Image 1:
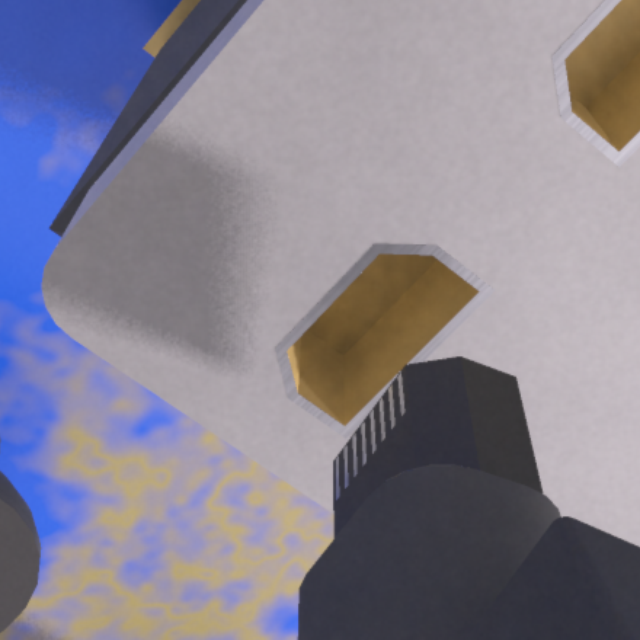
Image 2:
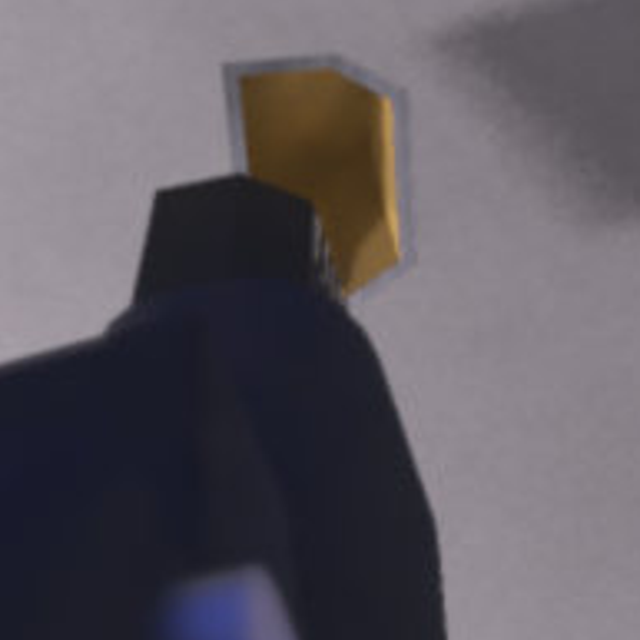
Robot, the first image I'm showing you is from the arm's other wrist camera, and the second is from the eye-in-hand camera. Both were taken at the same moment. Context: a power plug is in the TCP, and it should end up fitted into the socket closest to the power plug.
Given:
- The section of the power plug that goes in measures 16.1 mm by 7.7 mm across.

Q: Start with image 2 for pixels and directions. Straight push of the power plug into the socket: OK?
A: No. Swing the power plug's rear end 7 degrees right and 9 degrees away from the camera, pivoting on its leading end. Roll it 13 degrees clockwise, as seen from its rear end. Shift the power plug 3.8 mm right. Then slide it straight in.
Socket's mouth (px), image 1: (372, 331)
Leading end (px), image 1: (413, 427)
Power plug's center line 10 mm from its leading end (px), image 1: (426, 552)
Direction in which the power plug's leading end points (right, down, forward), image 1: [-0.03, -0.50, 0.87]
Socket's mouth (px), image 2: (322, 188)
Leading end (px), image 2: (273, 306)
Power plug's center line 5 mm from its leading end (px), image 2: (269, 372)
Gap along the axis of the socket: 8.7 mm
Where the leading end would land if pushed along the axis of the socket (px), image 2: (257, 191)
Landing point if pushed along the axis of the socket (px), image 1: (405, 358)
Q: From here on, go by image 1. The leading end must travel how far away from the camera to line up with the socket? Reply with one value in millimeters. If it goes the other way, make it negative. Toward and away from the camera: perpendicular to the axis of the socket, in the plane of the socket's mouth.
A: -2.8
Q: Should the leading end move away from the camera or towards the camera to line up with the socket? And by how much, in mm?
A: Towards, 2.8 mm
